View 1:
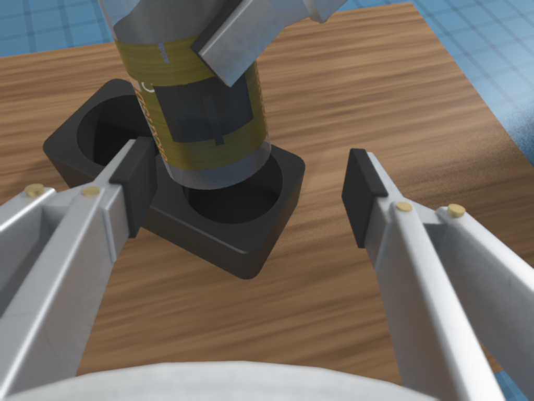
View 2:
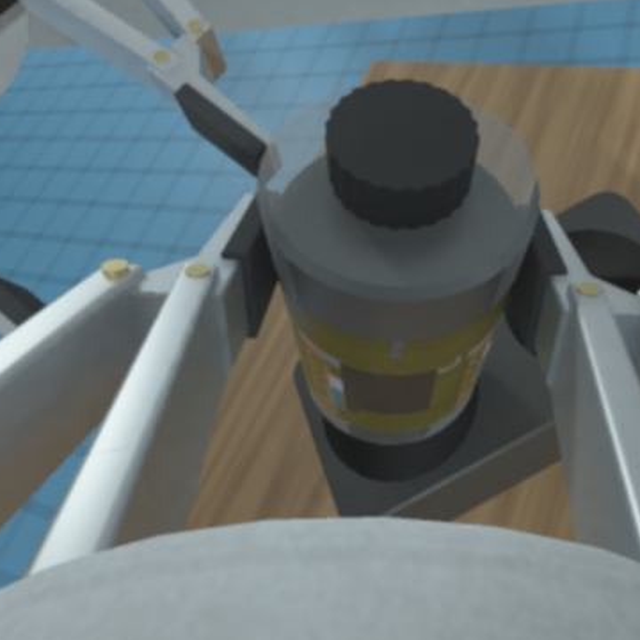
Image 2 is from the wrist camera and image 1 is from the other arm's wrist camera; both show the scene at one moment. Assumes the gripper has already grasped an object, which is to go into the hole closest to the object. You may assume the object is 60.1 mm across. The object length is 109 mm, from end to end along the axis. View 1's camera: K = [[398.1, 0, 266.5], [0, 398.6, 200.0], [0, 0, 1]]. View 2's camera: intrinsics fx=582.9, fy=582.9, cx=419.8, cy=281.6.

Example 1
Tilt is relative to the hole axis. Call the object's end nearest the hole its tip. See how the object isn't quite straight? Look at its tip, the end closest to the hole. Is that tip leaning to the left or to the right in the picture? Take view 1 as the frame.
Right
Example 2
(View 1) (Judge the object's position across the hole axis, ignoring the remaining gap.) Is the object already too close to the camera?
No
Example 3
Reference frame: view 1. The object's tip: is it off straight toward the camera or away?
Toward, by 18°.
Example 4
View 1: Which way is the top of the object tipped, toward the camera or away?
away
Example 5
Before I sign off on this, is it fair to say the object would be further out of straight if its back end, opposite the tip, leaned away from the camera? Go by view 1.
Yes
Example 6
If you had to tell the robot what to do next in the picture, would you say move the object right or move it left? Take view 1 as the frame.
I'd say move it right.
